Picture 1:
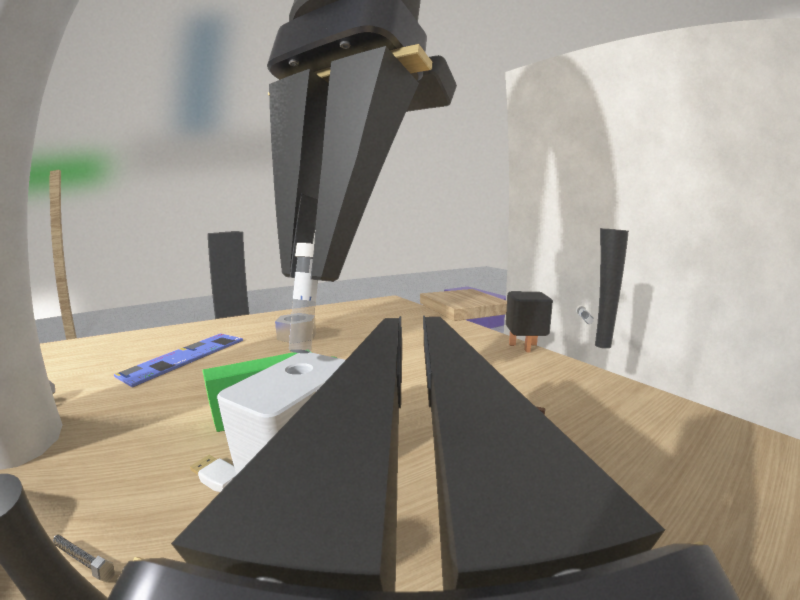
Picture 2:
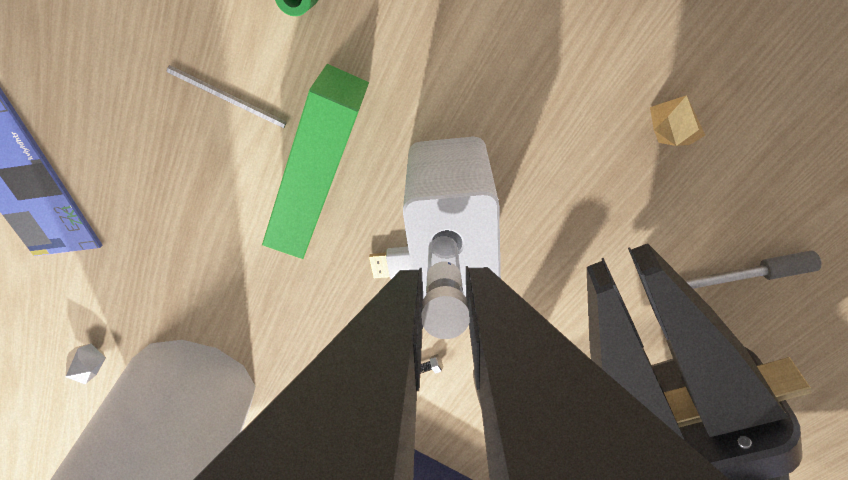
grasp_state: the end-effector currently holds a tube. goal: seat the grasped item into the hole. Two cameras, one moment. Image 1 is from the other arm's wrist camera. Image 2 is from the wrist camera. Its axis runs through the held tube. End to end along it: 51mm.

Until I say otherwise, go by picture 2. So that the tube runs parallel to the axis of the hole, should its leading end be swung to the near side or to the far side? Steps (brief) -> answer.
Leading end at [443, 248]
50 mm back along its center line: [445, 316]
If it were straight, that would be at [446, 350]
The difference has a component of 30.8 px to the near side
At about 2.58 px/mm, that's 30.8 / 2.58 = 11.9 mm
Its back end leans asin(11.9 / 50) = 14° that way, so its leading end points to the far side
Answer: Near side
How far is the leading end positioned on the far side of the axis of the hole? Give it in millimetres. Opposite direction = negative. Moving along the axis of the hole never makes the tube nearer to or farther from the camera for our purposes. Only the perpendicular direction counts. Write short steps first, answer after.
Picture 2: leading end at [443, 248], hole at [446, 244]
Picture 1: leading end at [299, 351], hole at [298, 368]
Let g be the gap along the axis, d the offset away from picture 2's camera, and s the offset to the right in picture 2
s ≈ -1.5 mm
In picture 2 it looks 1.6 mm out along the axis: 0.57 g + 0.82 d + 0.01 s = 1.6
In picture 1 it looks 8.3 mm out along the axis: 0.92 g - 0.27 d - 0.27 s = 8.3
Solving: g = 7.6 mm, d = -3.3 mm
Answer: -3.3
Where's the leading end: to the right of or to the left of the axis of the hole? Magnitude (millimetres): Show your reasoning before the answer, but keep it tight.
Leading end at [443, 248], hole at [446, 244]
Gap along the axis ≈ 7.6 mm
Pushed straight in, it lands at [442, 237]
Its miss has a component of 3.9 px left
Scale that way ≈ 2.61 px/mm
Offset = 3.9 / 2.61 = 1.5 mm
Answer: Left, 1.5 mm
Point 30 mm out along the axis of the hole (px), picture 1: [293, 307]
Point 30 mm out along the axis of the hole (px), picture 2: [449, 295]
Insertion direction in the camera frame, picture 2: [0.01, -0.57, 0.82]
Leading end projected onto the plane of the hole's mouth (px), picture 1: [301, 365]
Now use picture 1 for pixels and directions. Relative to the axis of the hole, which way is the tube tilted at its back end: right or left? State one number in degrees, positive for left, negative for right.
-10
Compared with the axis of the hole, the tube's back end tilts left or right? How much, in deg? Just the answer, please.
Right, 10°
